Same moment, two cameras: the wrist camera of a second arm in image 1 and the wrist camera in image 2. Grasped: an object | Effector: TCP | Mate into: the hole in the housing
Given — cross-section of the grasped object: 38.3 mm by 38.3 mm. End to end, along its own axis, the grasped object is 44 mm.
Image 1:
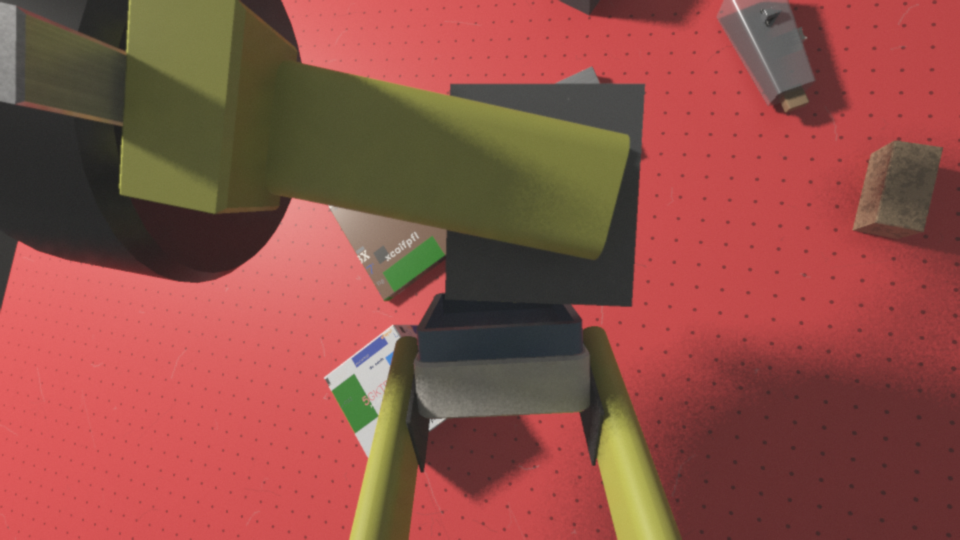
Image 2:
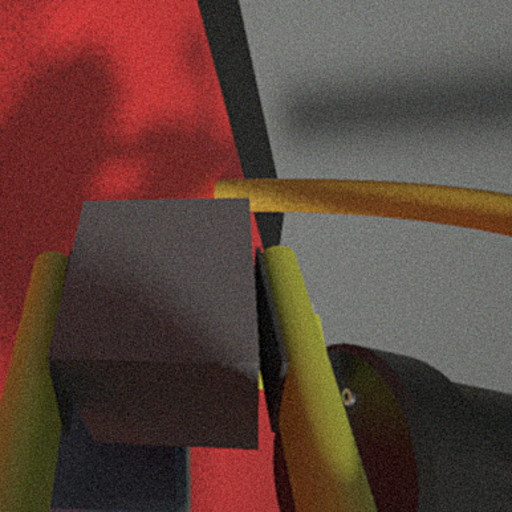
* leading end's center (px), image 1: [532, 291]
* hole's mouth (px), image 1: [497, 305]
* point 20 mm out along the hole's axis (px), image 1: [493, 240]
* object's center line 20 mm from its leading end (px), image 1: [535, 211]
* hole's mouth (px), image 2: [101, 411]
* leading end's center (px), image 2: [179, 366]
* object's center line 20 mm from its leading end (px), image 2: [170, 328]
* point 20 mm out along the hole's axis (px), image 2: [92, 386]
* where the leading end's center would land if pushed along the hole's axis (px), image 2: [178, 377]
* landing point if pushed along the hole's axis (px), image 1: [533, 323]

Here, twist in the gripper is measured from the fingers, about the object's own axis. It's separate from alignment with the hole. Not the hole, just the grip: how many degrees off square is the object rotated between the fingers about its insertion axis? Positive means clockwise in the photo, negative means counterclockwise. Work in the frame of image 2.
5.3°

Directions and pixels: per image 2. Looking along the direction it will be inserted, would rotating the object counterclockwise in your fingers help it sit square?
Yes

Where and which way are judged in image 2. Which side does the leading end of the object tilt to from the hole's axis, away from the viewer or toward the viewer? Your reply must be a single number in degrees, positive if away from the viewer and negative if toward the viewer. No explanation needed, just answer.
-6.4

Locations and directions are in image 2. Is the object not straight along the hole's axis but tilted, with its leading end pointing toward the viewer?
yes

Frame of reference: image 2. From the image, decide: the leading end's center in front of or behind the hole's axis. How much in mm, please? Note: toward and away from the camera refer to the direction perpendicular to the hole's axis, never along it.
4.8 mm behind

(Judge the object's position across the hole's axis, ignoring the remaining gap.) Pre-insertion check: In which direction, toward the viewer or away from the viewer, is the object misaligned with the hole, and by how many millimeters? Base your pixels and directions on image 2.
Away from the viewer, 4.8 mm

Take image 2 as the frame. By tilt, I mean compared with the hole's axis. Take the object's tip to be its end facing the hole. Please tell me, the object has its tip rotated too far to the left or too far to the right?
Too far to the right.

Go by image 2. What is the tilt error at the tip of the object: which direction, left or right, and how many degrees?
Right, 4.7°

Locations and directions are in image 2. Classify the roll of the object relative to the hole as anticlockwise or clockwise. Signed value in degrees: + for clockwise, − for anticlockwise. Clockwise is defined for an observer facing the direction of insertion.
2.9

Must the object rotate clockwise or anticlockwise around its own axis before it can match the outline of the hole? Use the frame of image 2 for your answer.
anticlockwise

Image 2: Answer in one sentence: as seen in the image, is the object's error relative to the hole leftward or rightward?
Its error is rightward.

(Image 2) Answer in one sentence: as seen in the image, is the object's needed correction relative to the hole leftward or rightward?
Its needed correction is leftward.

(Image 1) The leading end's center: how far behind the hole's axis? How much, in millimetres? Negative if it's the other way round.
-19.9

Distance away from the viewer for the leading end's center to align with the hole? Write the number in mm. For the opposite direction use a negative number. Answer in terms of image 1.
19.9

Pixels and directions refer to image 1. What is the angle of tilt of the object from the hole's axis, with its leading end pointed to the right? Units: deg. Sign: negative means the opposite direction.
-5.0

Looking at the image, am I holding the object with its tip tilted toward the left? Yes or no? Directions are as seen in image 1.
Yes
